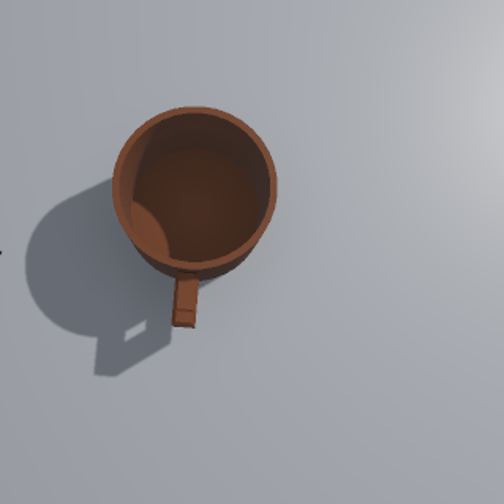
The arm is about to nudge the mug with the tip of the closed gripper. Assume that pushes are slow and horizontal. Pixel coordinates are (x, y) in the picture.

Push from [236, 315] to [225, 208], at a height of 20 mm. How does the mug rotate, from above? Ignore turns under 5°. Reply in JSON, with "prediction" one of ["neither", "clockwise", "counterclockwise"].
{"prediction": "counterclockwise"}
